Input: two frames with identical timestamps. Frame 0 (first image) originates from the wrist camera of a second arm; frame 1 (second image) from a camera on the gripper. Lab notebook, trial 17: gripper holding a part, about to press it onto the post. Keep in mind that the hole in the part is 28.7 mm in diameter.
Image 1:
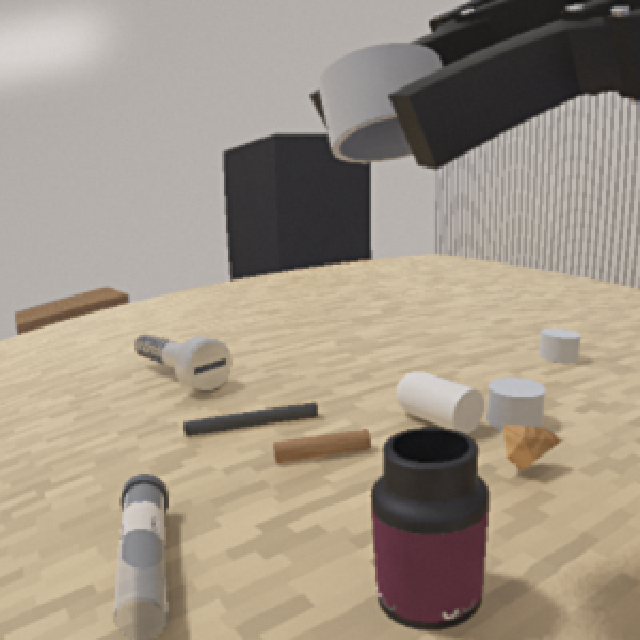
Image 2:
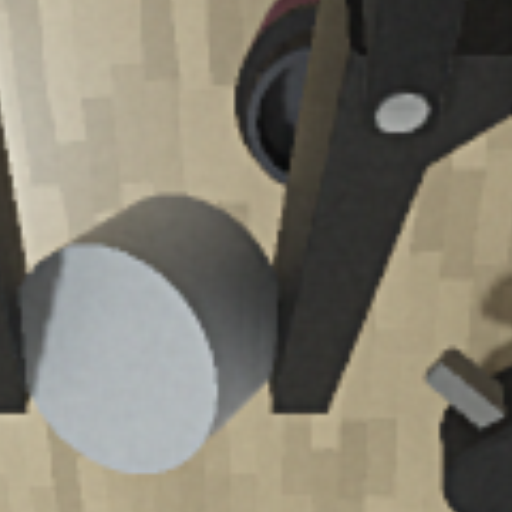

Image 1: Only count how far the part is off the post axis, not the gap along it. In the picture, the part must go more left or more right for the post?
More right

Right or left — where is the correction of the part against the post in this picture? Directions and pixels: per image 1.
Right

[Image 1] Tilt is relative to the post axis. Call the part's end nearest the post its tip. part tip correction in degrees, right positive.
-12

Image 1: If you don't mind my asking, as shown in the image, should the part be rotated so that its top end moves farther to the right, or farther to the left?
Its top end should move 12° farther to the right.

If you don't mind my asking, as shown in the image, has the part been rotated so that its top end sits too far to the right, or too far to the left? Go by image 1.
Its top end sits 12° too far to the left.

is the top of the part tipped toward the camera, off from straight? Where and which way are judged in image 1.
no

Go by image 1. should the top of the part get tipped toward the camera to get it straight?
yes

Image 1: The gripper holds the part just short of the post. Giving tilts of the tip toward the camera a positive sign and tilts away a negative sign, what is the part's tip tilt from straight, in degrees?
+16°

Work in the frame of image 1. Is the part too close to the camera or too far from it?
Too far

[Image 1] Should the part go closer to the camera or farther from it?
Closer

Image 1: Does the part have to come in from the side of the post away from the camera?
Yes
